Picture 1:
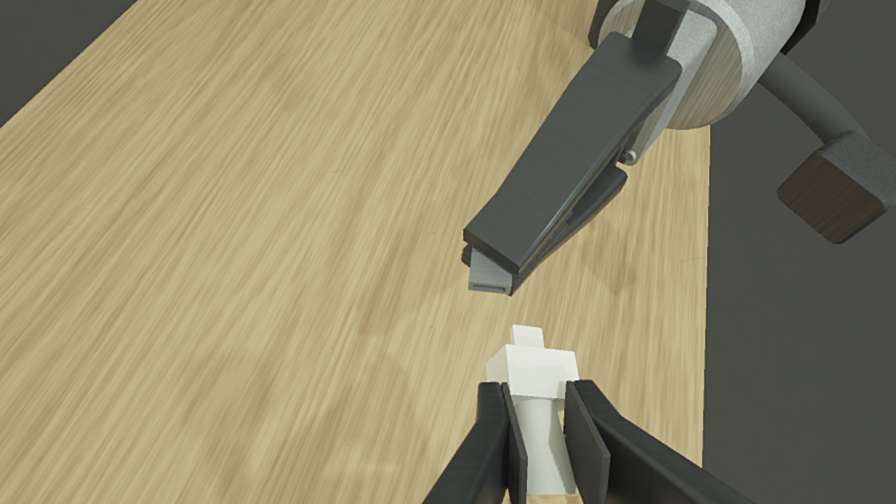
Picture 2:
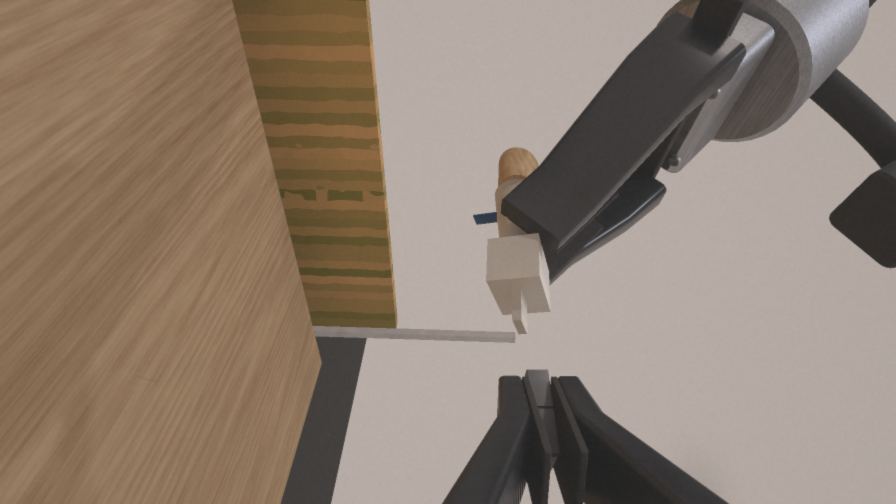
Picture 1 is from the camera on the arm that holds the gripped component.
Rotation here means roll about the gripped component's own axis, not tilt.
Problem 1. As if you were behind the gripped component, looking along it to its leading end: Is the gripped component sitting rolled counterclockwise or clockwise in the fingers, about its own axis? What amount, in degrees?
18 degrees clockwise

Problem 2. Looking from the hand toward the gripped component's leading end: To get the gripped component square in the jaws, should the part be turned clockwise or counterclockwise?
counterclockwise

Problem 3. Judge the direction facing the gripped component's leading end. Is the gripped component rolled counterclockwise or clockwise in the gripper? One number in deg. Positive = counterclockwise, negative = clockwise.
18
